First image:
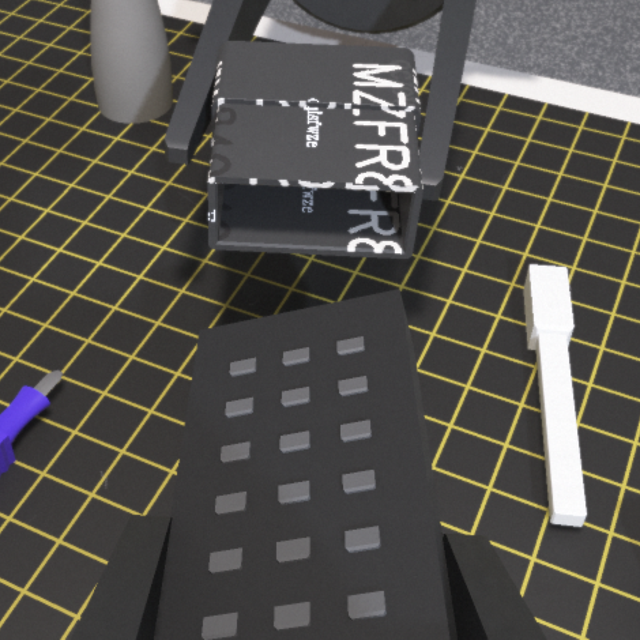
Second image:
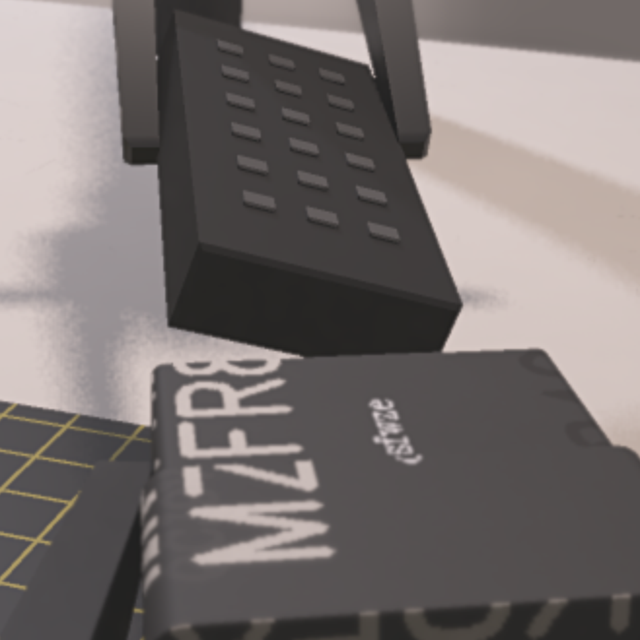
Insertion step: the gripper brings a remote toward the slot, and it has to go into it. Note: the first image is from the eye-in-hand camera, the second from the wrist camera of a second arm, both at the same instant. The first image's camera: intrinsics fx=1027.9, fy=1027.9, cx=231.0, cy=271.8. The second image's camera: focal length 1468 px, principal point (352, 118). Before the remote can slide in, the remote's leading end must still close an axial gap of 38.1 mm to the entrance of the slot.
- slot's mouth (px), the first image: (312, 219)
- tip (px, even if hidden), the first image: (306, 337)
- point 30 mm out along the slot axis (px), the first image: (311, 311)
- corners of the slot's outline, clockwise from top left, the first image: (217, 184), (412, 193), (403, 251), (217, 242)
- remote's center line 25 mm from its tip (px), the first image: (306, 415)
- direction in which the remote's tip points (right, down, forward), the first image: [0.06, -0.52, 0.85]
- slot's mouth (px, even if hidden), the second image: (352, 440)
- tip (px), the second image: (318, 319)
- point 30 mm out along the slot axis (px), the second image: (319, 344)
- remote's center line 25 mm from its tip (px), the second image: (298, 233)
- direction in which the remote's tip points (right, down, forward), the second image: [0.15, 0.43, -0.89]
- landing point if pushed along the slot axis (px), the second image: (359, 434)
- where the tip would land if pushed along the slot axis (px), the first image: (308, 216)
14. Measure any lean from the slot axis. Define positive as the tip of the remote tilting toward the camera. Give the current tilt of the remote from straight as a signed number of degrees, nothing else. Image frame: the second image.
-11.3
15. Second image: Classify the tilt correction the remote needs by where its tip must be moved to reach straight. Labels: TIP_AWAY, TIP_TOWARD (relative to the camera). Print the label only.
TIP_TOWARD
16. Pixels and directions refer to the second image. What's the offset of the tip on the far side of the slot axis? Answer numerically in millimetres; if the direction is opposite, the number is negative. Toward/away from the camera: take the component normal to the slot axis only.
-0.4
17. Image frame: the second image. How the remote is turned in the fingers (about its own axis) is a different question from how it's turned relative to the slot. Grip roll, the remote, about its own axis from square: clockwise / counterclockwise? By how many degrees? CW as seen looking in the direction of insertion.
17.4 degrees counterclockwise
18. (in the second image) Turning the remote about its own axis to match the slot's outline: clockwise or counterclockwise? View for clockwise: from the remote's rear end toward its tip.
clockwise
